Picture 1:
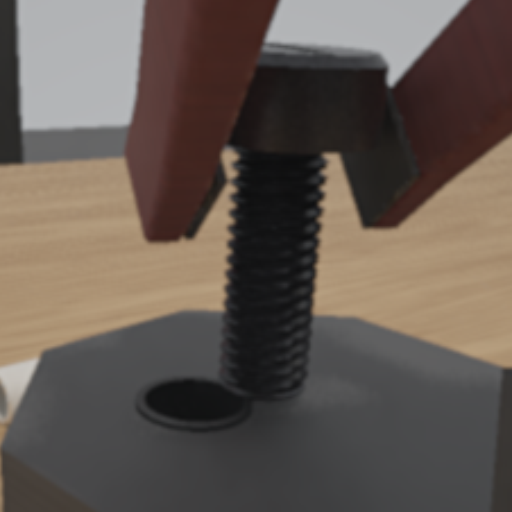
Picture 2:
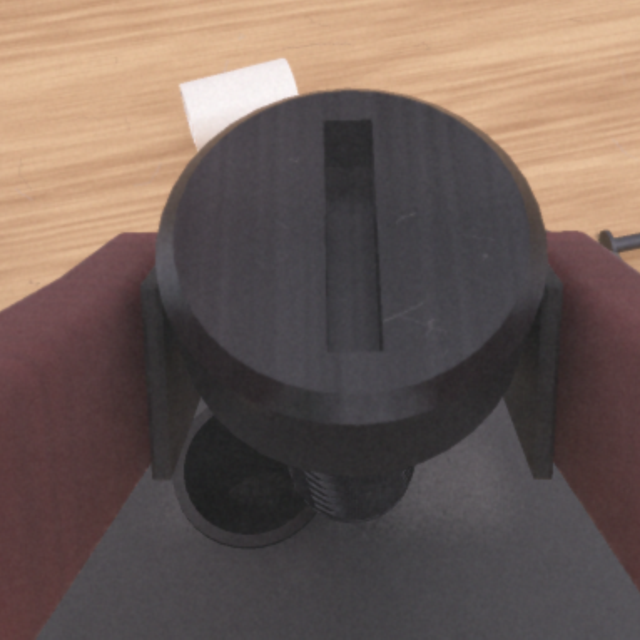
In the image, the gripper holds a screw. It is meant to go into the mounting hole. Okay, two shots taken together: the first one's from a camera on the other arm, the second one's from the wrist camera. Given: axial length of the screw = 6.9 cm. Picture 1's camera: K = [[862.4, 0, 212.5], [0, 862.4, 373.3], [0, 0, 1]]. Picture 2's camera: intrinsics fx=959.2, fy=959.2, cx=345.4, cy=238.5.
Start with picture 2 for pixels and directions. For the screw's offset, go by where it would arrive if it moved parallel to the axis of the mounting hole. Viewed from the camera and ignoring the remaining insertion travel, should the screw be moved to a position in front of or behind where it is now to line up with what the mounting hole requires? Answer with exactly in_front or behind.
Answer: behind

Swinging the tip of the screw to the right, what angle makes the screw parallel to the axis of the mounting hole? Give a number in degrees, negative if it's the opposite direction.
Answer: 0
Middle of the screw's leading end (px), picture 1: (262, 383)
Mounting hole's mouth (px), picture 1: (194, 399)
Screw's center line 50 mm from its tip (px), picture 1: (280, 152)
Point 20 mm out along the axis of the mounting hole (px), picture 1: (198, 311)
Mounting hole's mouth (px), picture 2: (251, 465)
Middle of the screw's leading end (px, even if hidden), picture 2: (352, 462)
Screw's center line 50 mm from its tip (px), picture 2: (351, 318)
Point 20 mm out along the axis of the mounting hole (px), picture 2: (239, 420)
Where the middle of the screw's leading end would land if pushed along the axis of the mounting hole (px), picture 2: (352, 466)
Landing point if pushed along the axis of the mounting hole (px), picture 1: (261, 390)

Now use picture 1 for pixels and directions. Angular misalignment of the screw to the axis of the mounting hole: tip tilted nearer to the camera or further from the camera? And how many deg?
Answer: 0 degrees
